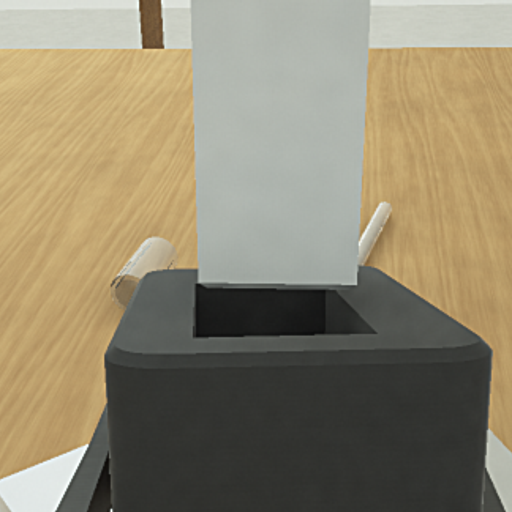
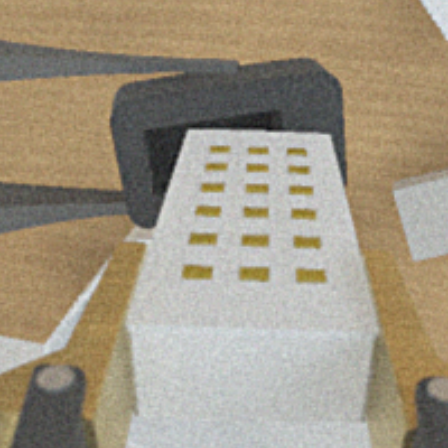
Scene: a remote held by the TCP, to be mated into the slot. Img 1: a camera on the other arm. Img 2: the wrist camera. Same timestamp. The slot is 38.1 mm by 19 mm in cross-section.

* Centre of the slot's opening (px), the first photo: (270, 304)
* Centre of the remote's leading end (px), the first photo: (283, 247)
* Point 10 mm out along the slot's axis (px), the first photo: (270, 222)
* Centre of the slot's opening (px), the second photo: (216, 152)
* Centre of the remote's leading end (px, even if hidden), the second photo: (257, 162)
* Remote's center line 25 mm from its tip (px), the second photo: (256, 198)
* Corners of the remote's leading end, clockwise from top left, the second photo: (192, 131), (325, 136), (321, 192), (192, 187)
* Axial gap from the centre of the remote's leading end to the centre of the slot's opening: 0.0059 m
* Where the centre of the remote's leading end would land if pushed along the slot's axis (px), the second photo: (254, 154)
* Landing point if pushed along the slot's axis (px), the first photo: (283, 290)

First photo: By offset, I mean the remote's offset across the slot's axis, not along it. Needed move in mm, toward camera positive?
10.7 mm

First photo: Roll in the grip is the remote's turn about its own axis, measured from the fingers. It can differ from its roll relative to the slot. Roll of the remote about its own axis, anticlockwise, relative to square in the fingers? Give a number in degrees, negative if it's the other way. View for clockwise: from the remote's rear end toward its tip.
0.0

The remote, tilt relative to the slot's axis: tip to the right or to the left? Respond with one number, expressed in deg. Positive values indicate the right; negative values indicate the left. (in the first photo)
-0.6

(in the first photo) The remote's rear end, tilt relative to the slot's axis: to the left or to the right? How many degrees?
0.6° right

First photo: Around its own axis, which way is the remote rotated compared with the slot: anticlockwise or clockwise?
Clockwise

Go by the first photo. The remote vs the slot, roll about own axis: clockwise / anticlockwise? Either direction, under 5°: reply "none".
Clockwise

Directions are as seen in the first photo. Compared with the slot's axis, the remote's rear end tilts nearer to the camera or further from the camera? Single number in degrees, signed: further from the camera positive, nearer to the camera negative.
-9.5

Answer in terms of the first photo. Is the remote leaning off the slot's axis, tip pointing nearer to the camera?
No
